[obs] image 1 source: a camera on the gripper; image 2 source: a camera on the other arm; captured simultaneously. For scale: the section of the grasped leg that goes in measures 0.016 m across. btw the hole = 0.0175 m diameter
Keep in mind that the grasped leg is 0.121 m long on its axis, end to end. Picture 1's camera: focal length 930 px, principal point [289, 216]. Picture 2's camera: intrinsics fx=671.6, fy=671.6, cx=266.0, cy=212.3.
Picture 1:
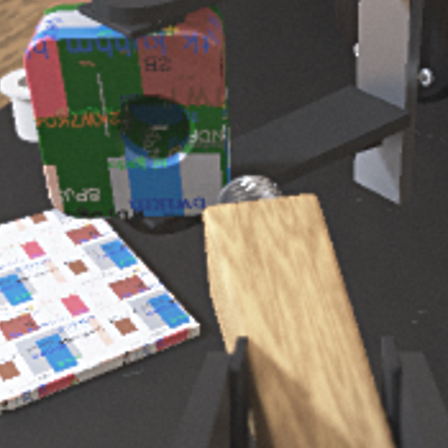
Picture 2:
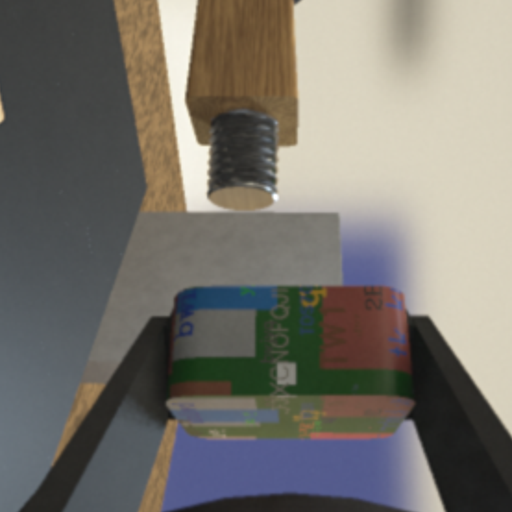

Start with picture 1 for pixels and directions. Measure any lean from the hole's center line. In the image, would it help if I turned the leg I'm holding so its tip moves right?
Yes
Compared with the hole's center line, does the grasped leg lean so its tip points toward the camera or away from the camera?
away
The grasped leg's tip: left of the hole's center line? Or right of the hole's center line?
right
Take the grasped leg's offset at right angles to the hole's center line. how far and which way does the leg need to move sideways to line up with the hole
23.8 mm left
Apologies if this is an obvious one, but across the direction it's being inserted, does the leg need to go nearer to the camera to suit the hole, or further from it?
nearer
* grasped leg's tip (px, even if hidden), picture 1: [249, 202]
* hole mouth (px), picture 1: [153, 131]
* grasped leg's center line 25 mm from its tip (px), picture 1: [268, 264]
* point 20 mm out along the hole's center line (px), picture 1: [146, 174]
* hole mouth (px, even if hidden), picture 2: [288, 313]
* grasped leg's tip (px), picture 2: [241, 199]
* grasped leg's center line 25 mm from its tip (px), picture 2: [245, 98]
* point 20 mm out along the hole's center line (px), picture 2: [287, 237]
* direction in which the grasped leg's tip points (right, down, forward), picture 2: [-0.02, 0.94, -0.34]
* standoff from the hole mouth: 18.0 mm
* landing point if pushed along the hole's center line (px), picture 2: [239, 275]
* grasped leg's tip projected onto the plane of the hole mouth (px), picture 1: [248, 163]
